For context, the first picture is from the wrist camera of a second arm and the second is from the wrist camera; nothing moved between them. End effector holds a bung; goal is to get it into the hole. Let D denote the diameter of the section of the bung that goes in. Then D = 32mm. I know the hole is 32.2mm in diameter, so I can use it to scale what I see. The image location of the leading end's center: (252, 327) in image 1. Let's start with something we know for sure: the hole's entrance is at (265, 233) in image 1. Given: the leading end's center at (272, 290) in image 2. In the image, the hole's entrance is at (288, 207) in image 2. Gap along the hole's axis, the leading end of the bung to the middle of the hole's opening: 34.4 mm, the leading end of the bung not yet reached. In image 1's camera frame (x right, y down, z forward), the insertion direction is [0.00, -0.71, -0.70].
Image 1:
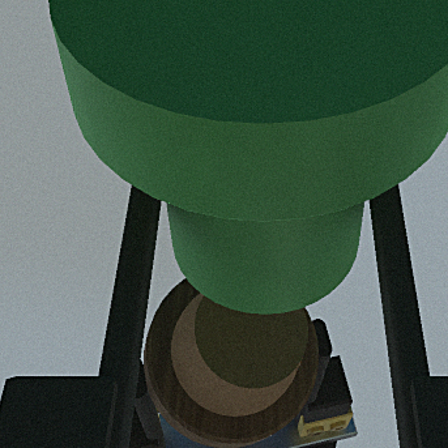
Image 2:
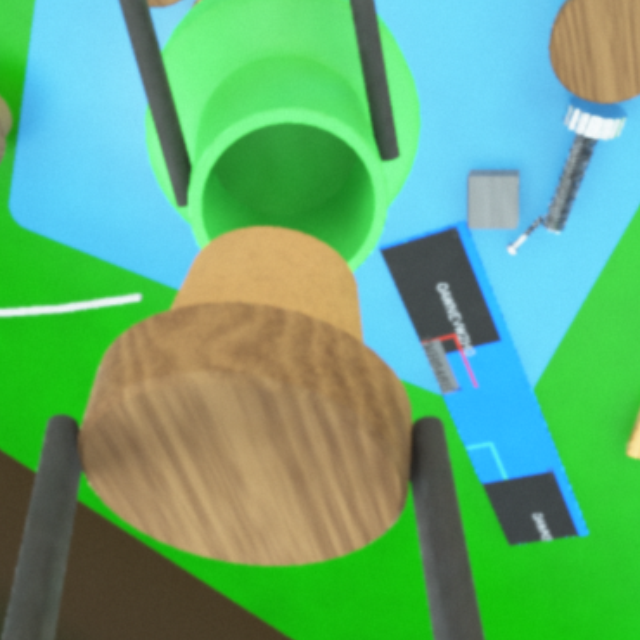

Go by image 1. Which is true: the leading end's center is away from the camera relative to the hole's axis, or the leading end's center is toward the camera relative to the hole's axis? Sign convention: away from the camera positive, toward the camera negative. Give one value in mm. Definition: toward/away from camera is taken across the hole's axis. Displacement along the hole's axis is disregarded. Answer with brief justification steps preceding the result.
Image 1: leading end at (252, 327), hole at (265, 233)
Image 2: leading end at (272, 290), hole at (288, 207)
Let g be the gap along the axis, d the offset away from image 1's camera, and s the offset to the right in image 1
s ≈ -3.3 mm
In image 1 it looks 21.5 mm out along the axis: 0.6 g - 0.8 d - 0.01 s = 21.5
In image 2 it looks 12.5 mm out along the axis: 0.38 g + 0.92 d - 0.11 s = 12.5
Solving: g = 34.4 mm, d = -1.0 mm
Answer: -1.0
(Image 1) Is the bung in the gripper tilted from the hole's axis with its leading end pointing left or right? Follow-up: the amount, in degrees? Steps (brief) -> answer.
Leading end at (252, 327)
30 mm back along its center line: (230, 354)
If it were straight, that would be at (253, 388)
The difference has a component of 23.0 px left
At about 3.85 px/mm, that's 23.0 / 3.85 = 6.0 mm
Its rear end leans asin(6.0 / 30) = 12° that way, so its leading end points right
Answer: right, 12 deg
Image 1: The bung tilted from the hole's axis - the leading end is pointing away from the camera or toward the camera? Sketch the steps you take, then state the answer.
Leading end at (252, 327)
30 mm back along its center line: (230, 354)
If it were straight, that would be at (253, 388)
The difference has a component of 31.5 px away from the camera
At about 3.6 px/mm, that's 31.5 / 3.6 = 8.8 mm
Its rear end leans asin(8.8 / 30) = 17° that way, so its leading end points toward the camera
Answer: toward
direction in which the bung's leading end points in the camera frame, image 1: [0.21, -0.46, -0.86]
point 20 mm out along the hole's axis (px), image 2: (291, 253)
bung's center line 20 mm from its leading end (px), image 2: (255, 390)
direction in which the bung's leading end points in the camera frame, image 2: [0.14, -0.77, 0.62]
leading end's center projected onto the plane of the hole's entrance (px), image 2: (269, 206)
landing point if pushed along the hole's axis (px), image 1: (249, 237)
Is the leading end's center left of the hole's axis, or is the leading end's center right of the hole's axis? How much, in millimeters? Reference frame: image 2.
left, 3.4 mm
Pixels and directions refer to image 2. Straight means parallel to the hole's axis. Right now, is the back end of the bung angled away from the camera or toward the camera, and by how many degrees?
Away from the camera, 19 degrees
